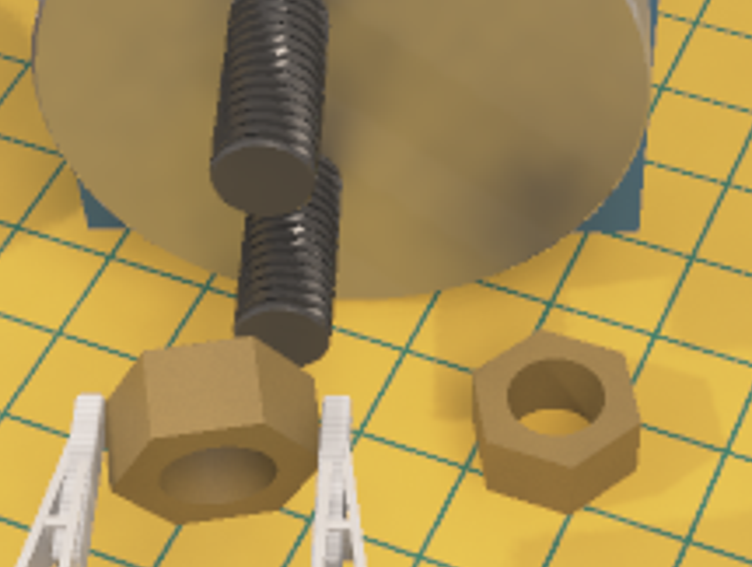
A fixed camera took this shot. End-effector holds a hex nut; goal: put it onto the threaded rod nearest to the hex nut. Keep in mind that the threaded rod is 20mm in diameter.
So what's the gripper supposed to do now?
Swing the hex nut's tail end 11.4 degrees left and 7.1 degrees toward the camera, pivoting on its leading end. Move the hex nut 5.6 mm right and 11.2 mm toward the camera. Then slide it straight on.
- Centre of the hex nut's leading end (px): (207, 390)
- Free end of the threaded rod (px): (262, 181)
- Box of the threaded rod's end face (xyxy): [212, 145, 312, 216]
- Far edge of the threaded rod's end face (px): (258, 215)
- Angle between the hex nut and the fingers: 13.4 degrees
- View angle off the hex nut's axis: 59.5 degrees
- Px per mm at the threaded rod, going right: 5.6
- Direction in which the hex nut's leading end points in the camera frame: [-0.14, -0.88, 0.45]
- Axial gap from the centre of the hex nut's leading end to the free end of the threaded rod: 40.0 mm
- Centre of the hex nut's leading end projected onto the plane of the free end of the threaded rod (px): (227, 220)
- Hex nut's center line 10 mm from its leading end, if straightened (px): (202, 436)
